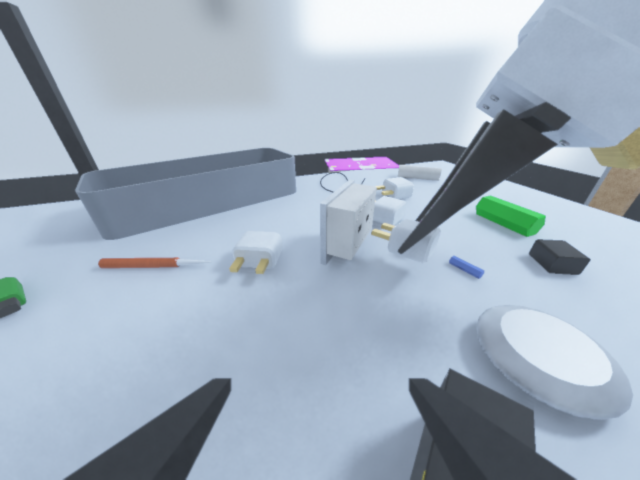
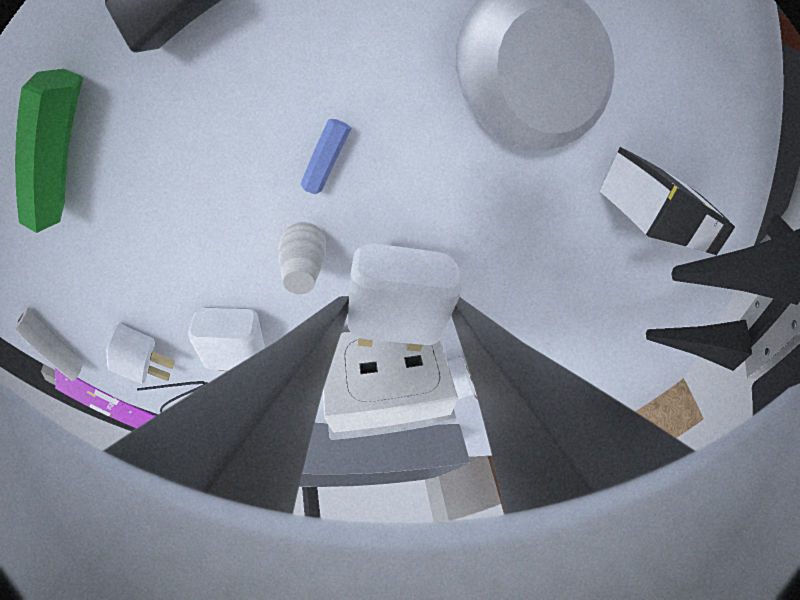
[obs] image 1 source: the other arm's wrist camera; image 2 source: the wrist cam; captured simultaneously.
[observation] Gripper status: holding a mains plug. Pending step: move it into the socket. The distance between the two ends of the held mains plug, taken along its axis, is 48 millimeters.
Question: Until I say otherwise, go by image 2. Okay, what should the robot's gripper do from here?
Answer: Tilt the mains plug's back end 9° to the left, pivoting on its tip. Roll it 10° anticlockwise, as seen from its back end. Move the mains plug 0.6 mm to the right and 2.6 mm nearer to the camera. Then slide it straight in.

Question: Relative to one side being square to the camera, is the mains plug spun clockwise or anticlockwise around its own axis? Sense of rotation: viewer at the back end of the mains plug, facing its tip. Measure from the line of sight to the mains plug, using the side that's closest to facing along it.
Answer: anticlockwise
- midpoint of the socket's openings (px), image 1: (363, 223)
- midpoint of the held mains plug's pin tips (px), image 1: (377, 228)
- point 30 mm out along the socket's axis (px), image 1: (397, 230)
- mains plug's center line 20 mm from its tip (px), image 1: (399, 235)
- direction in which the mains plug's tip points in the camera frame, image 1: [-0.81, -0.31, 0.50]
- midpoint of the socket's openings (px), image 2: (391, 364)
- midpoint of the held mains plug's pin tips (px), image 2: (389, 345)
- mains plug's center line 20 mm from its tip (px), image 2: (396, 317)
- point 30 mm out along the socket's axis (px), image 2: (390, 327)
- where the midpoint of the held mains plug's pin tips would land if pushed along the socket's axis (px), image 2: (389, 360)
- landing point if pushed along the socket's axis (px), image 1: (363, 225)

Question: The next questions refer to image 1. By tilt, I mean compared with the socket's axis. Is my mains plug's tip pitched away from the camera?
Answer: Yes.

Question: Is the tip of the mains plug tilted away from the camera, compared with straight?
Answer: Yes
